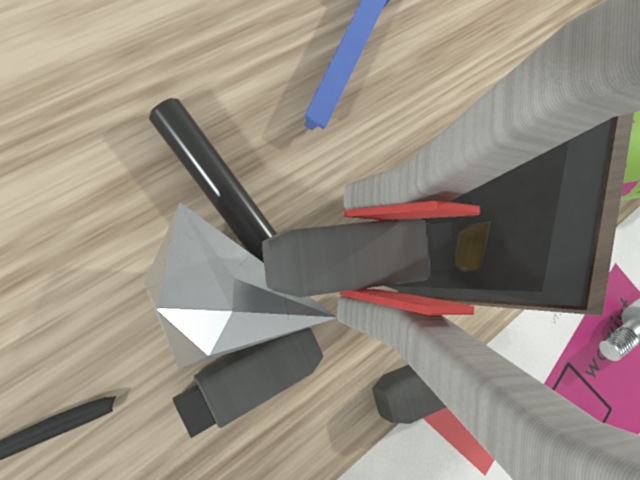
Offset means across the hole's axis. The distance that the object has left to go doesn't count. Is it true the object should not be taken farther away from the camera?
No
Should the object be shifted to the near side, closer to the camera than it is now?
No
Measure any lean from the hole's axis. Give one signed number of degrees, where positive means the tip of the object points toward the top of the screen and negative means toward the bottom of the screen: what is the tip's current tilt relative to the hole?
23.6
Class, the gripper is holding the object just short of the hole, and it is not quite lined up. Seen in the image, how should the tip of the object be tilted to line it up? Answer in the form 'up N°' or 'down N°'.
down 23.6°
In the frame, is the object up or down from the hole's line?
It's down from the line in the frame.
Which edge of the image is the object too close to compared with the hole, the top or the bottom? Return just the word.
bottom
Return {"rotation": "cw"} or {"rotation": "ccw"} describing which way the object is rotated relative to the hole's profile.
{"rotation": "cw"}
